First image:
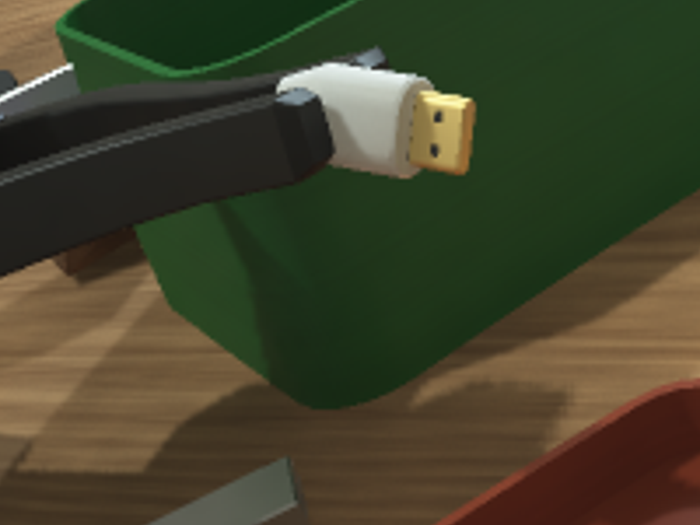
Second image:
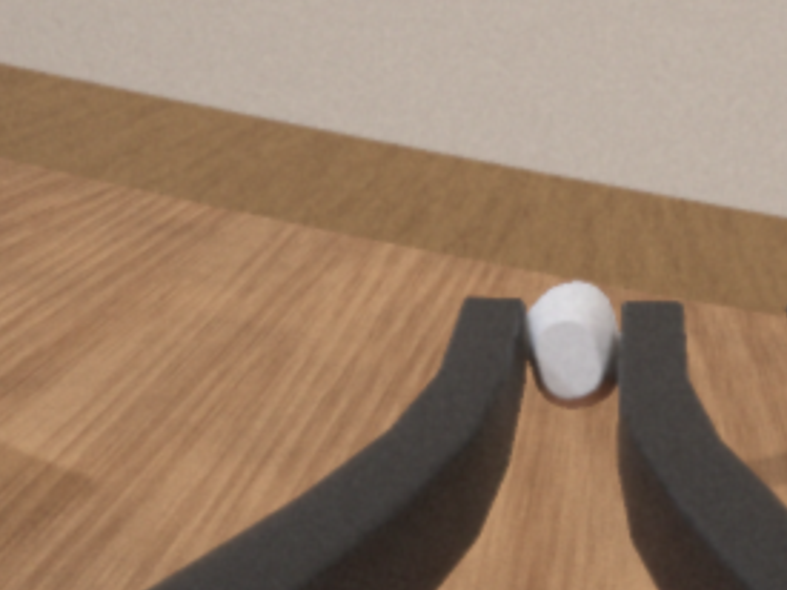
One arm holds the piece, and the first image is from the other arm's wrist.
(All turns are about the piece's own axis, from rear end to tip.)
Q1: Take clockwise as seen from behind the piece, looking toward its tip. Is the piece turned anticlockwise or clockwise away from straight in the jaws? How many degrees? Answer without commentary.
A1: 16° anticlockwise
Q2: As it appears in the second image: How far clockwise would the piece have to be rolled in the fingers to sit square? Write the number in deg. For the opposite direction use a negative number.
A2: 16
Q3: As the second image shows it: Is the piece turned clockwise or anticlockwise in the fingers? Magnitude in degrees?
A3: 16° anticlockwise
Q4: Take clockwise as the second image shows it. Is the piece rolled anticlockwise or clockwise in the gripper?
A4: anticlockwise
